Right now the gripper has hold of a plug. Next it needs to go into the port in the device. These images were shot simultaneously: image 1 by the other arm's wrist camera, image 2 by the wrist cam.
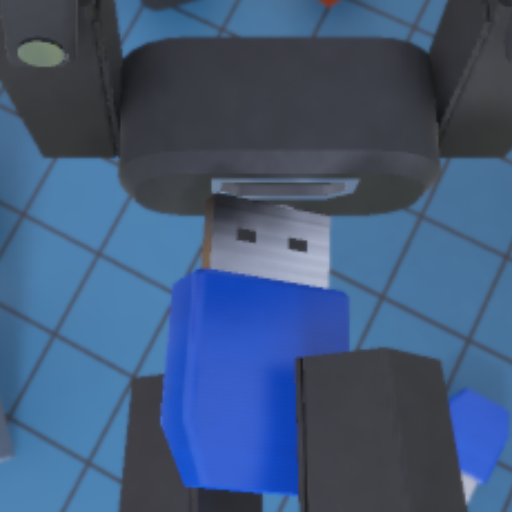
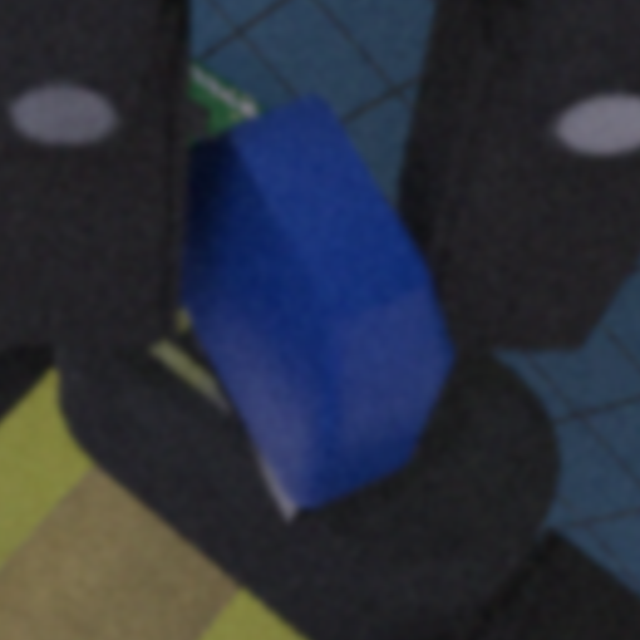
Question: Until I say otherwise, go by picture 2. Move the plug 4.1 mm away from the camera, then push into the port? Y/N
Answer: No. Swing the plug's tail end 3° left and 3° away from the camera, pivoting on its tip. Roll it 22° counterclockwise, as seen from its tail end. Then make that move, and slide it straight in.
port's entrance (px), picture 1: [283, 189]
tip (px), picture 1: [265, 208]
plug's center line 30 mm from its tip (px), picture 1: [250, 490]
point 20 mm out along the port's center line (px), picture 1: [288, 362]
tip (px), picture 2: [270, 417]
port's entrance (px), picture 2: [273, 383]
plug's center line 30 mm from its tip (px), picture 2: [328, 204]
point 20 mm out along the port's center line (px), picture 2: [293, 235]
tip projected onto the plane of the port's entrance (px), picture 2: [267, 439]
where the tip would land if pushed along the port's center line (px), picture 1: [264, 179]
